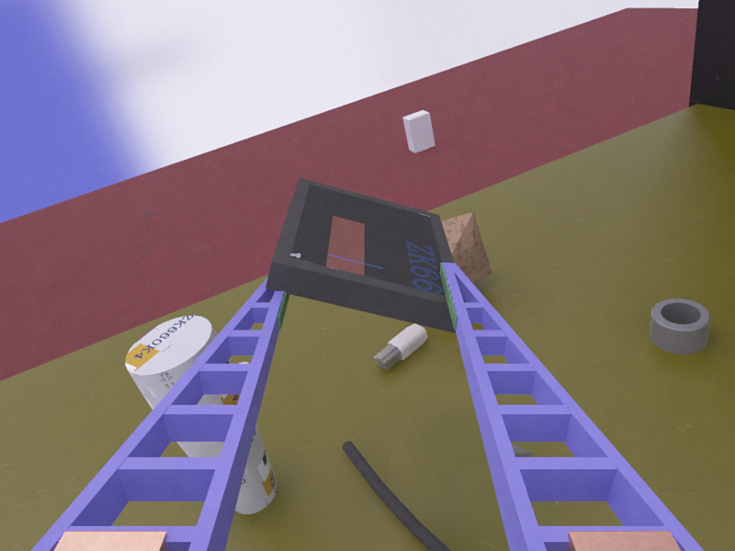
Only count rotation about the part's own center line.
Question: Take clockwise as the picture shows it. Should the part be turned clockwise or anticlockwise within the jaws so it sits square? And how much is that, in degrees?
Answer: anticlockwise, 16°
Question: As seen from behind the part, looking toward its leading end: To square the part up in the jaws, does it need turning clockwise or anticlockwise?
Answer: anticlockwise
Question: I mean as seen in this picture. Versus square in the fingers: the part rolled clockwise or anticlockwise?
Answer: clockwise
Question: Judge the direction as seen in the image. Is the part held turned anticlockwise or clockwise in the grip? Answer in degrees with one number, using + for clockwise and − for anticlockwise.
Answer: 16
